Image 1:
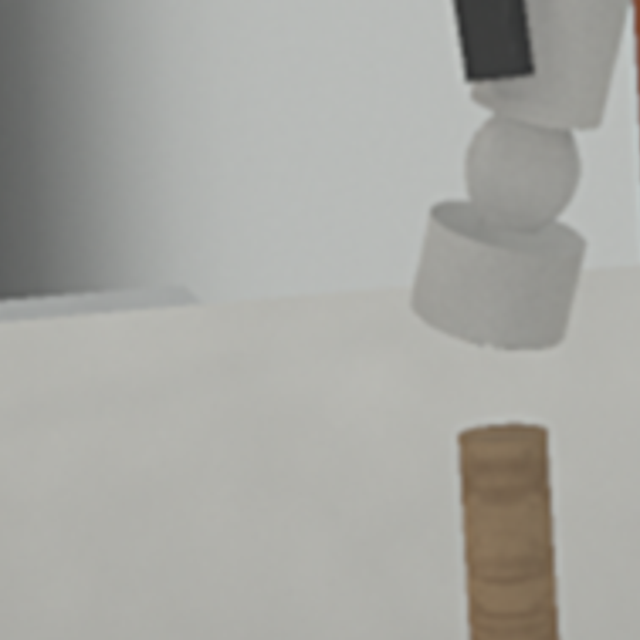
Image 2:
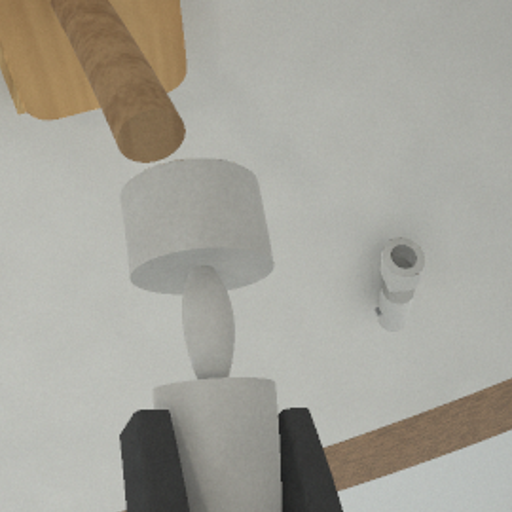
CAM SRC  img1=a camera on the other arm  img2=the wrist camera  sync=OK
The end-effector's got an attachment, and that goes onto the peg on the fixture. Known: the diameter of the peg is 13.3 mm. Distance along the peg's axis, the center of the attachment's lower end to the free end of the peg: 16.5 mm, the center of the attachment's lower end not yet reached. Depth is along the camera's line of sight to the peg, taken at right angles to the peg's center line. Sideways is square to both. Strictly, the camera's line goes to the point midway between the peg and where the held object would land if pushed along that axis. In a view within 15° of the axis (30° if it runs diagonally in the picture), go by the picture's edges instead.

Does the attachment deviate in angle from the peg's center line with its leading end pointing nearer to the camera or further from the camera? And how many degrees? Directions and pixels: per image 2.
14° nearer
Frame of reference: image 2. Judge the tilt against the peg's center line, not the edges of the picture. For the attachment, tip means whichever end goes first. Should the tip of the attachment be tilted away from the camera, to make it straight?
Yes
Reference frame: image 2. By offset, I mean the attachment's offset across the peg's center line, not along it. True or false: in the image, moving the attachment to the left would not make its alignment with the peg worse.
True
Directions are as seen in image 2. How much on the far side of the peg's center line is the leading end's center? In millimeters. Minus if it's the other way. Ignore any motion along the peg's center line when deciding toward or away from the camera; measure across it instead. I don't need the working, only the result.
-1
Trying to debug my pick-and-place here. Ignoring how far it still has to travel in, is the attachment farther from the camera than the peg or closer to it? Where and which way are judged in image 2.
Closer
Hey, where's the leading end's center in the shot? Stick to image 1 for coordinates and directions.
(487, 319)
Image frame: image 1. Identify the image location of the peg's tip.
(502, 432)
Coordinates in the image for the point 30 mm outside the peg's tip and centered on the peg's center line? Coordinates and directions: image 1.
(491, 229)
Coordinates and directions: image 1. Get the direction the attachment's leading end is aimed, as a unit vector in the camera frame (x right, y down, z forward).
[-0.22, 0.96, 0.17]
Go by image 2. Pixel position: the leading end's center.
(189, 191)
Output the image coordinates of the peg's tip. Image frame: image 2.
(151, 136)
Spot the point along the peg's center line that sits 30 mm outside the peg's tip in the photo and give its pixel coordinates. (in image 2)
(206, 261)
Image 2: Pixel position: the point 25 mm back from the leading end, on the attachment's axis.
(209, 337)
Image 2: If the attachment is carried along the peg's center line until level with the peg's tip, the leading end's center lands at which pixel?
(159, 129)
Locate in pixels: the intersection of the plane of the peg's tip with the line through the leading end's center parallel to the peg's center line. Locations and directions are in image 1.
(493, 430)
